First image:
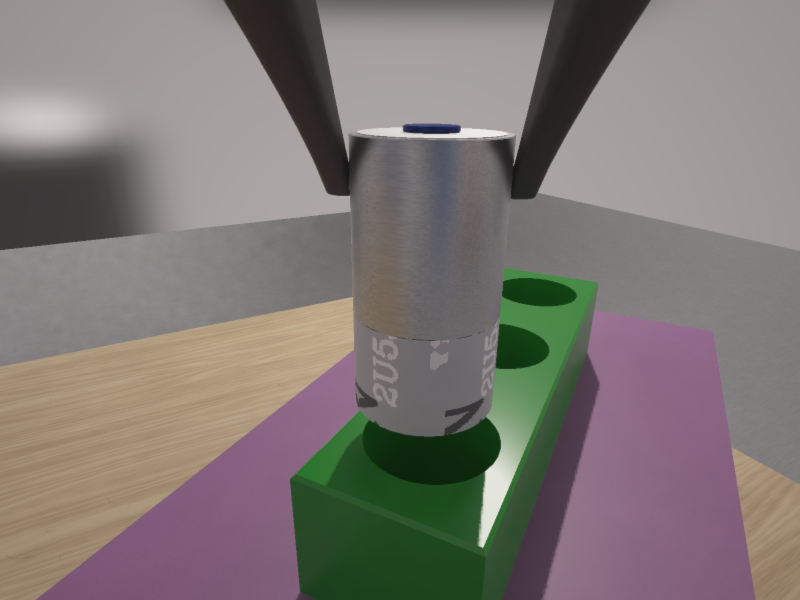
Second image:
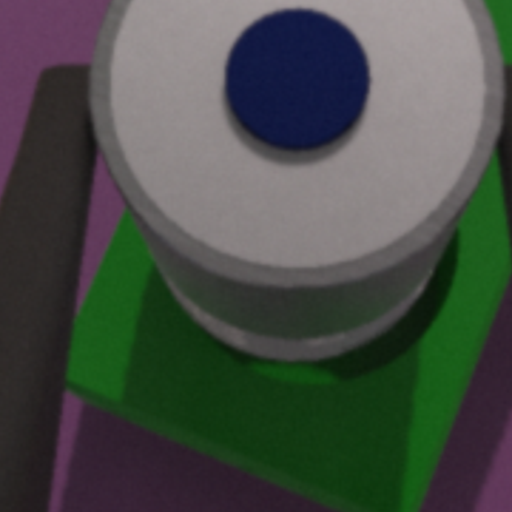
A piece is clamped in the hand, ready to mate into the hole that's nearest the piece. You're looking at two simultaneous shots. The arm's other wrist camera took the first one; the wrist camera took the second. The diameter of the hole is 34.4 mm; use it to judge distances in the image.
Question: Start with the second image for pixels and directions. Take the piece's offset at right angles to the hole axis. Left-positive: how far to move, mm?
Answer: -2.2 mm
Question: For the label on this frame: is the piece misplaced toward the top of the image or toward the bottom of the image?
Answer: Top
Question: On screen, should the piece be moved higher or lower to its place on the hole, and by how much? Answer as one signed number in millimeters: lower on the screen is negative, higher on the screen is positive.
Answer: -1.0 mm
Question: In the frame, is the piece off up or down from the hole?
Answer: up
